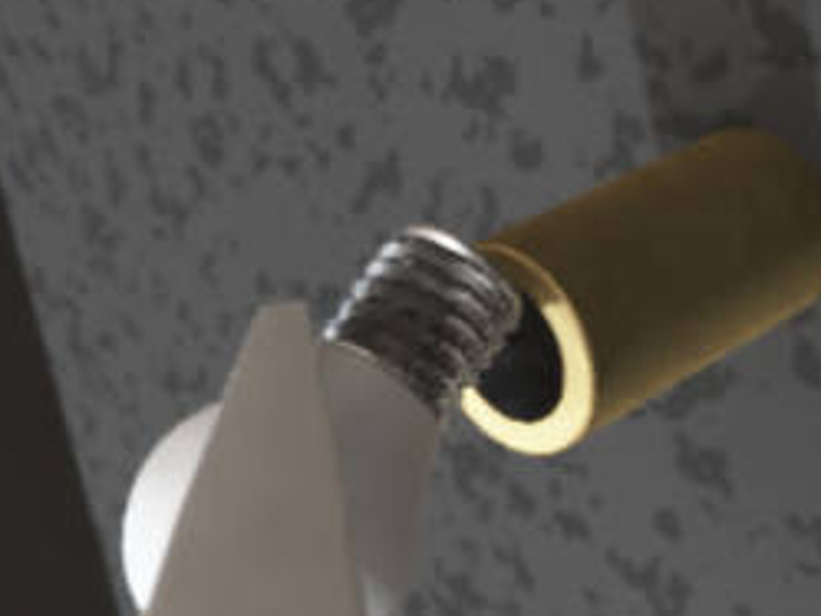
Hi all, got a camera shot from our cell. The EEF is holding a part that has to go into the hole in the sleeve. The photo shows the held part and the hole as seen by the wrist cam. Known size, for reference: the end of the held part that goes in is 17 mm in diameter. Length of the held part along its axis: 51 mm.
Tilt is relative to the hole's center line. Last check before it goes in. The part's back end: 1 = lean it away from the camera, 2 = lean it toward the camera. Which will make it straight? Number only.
2

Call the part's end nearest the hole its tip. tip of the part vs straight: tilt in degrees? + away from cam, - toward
-13°

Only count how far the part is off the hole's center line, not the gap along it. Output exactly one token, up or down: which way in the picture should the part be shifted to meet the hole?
down

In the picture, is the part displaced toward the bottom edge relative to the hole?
No

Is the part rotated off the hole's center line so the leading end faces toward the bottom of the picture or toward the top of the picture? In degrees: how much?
Up, 27°

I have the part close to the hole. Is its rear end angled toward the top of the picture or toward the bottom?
Bottom

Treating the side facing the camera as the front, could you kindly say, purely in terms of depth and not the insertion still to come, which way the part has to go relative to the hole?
Toward the back
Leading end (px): (459, 273)
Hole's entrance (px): (506, 352)
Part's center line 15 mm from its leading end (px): (383, 380)
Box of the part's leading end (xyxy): [399, 225, 519, 319]
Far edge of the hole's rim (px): (462, 371)
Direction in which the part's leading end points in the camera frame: [0.56, -0.79, 0.26]
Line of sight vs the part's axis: 66°
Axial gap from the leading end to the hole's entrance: 5 mm
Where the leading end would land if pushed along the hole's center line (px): (491, 258)
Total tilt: 30°
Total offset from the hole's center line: 11 mm
